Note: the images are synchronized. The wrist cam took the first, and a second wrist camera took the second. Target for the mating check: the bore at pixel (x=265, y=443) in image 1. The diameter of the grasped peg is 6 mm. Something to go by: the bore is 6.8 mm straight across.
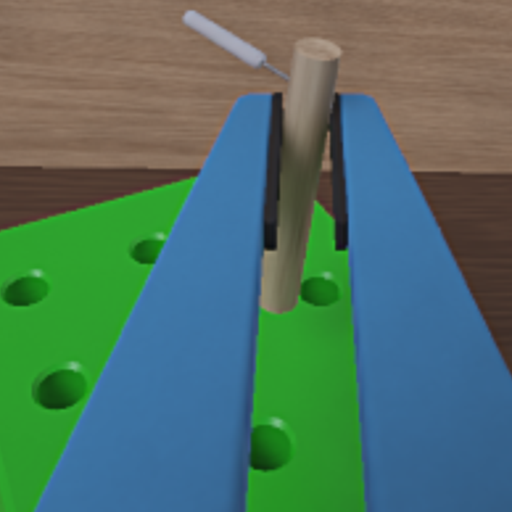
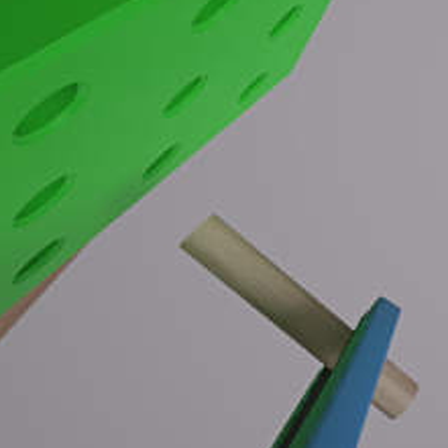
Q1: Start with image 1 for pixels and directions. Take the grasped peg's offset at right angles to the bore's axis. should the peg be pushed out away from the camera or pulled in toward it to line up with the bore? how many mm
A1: pulled in toward the camera, 11.6 mm

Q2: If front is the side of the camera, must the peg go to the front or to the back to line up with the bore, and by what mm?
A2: To the front, 11.6 mm.

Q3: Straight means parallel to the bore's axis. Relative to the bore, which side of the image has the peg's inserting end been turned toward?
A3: Left
